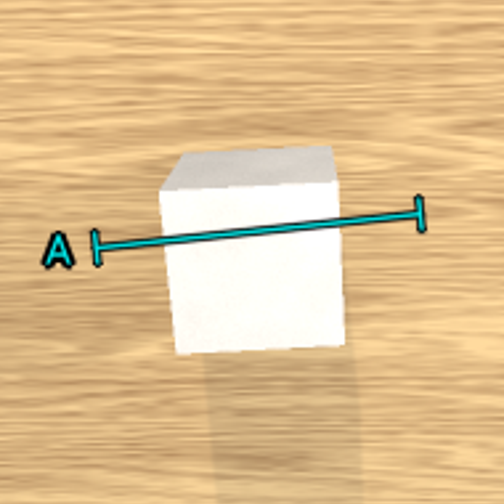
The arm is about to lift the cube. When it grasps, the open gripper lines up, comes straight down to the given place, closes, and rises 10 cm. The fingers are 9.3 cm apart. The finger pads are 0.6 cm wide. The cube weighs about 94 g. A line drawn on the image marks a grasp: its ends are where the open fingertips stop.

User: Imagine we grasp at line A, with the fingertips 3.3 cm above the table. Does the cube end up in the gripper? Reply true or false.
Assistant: true
